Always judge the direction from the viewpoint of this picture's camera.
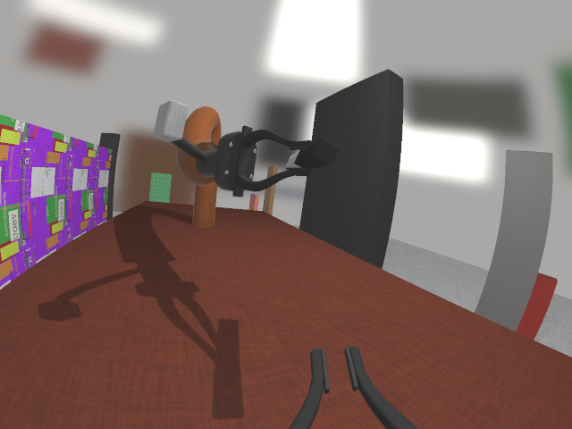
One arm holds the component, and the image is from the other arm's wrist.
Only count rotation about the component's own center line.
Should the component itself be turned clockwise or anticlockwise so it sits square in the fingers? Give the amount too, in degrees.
anticlockwise, 18°
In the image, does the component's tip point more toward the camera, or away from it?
toward
